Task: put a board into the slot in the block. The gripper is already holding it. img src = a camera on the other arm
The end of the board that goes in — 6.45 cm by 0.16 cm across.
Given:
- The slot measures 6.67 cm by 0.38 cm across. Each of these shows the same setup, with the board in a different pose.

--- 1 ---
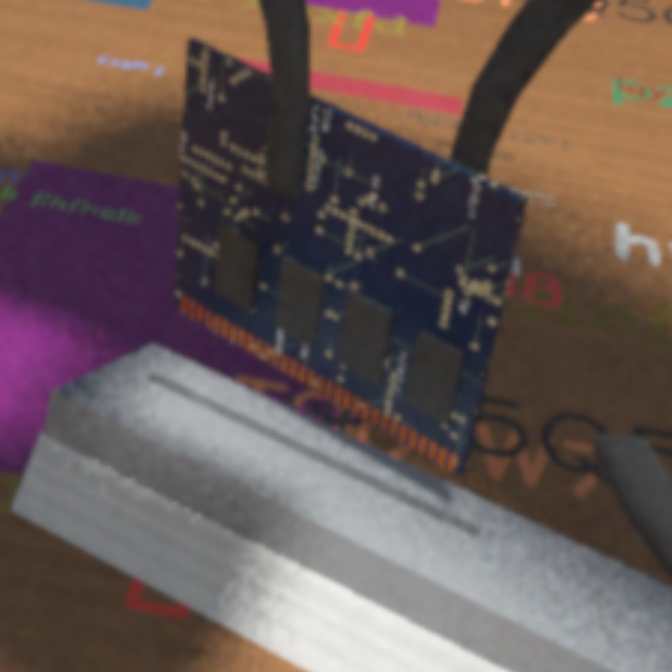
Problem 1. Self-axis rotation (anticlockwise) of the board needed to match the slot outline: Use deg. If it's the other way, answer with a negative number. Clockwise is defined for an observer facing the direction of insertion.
8
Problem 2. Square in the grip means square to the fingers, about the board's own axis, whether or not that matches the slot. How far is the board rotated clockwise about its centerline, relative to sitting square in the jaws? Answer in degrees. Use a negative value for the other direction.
13
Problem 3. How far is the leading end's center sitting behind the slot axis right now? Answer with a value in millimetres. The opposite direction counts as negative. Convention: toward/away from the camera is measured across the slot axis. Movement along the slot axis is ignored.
7.8

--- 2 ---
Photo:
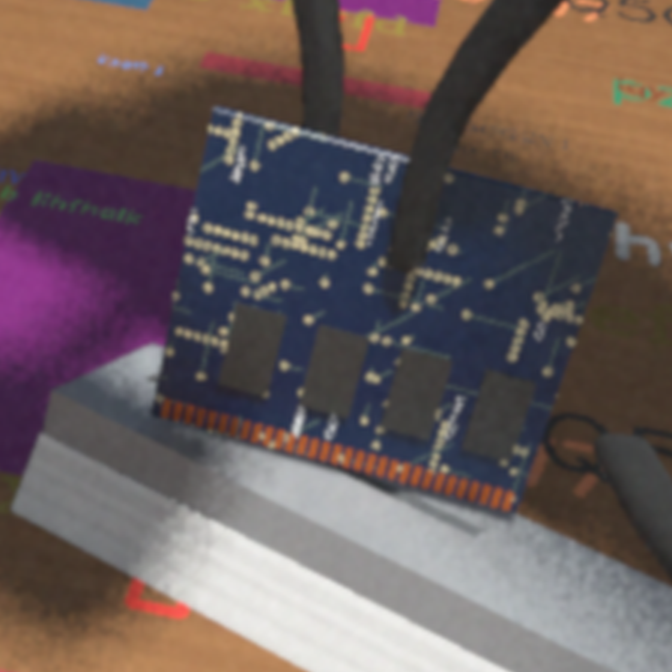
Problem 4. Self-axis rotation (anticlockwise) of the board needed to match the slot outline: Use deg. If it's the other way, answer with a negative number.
-20
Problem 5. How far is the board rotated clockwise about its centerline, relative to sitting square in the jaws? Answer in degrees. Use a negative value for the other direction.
-26
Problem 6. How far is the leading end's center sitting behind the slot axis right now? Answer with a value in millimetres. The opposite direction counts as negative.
-4.9

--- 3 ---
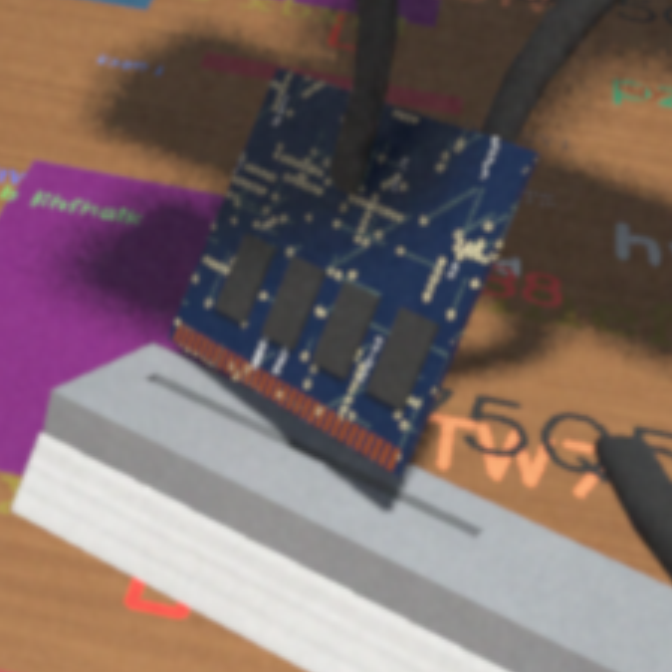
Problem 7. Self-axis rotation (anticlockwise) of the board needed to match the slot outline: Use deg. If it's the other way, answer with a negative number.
24
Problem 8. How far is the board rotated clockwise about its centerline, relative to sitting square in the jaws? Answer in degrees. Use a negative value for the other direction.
24
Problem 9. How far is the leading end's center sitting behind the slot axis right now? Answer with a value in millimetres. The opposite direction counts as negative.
4.1

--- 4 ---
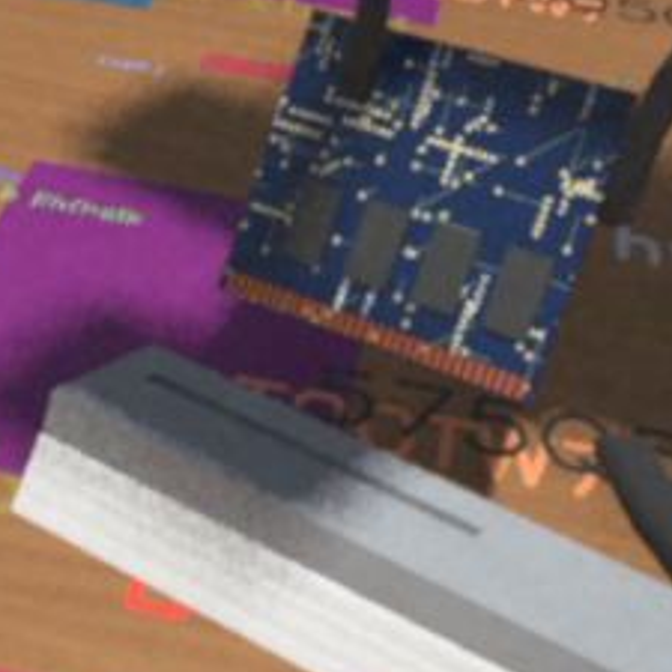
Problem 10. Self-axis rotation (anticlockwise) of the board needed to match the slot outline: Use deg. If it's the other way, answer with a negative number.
4
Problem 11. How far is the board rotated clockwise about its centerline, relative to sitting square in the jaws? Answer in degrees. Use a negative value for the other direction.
3
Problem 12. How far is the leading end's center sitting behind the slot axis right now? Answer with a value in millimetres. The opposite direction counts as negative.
15.6

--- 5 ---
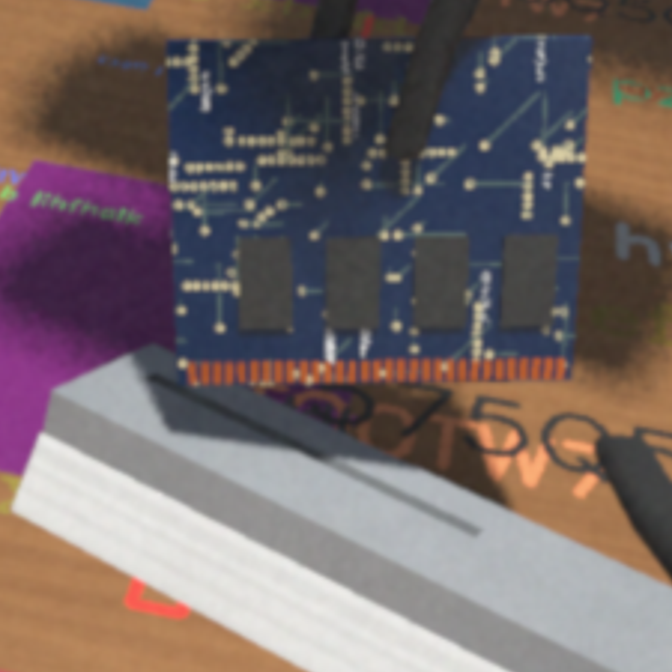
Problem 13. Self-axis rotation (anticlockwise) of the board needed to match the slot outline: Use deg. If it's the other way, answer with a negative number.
-29
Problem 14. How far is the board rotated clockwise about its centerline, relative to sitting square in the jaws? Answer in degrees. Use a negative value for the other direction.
-29
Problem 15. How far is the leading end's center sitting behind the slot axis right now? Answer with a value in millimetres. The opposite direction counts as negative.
-8.3

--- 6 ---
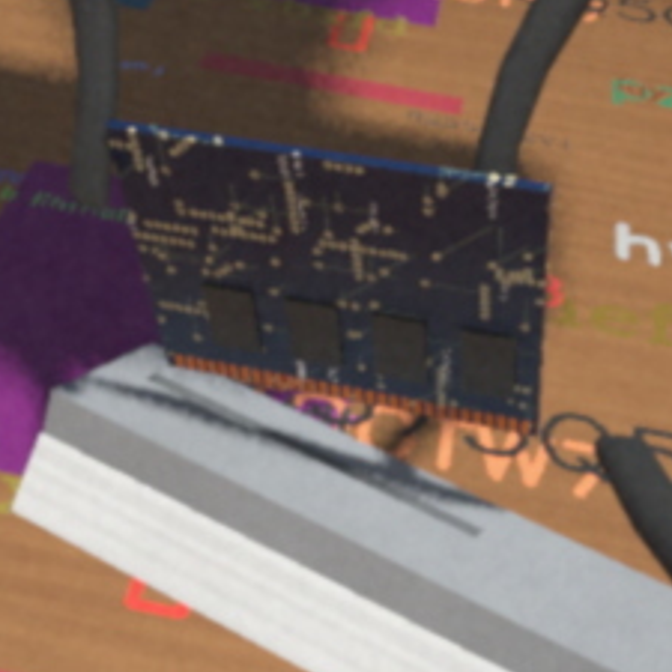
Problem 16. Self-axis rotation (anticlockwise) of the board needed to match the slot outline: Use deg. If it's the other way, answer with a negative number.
-12
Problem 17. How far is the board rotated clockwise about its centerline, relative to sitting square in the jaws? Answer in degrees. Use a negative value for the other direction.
7
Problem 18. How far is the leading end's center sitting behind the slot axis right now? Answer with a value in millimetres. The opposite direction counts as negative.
-4.5

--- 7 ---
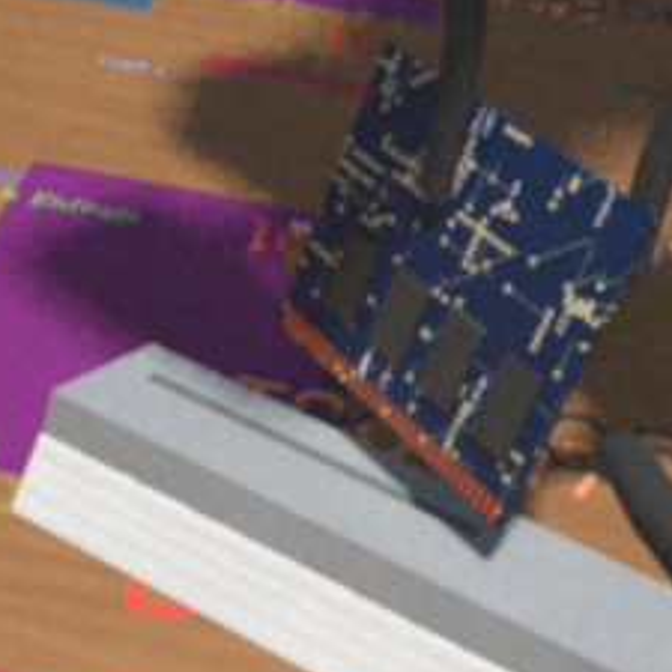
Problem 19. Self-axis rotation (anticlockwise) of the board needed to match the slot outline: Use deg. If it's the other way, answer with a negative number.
27
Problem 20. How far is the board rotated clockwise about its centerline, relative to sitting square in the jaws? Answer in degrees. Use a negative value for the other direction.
10
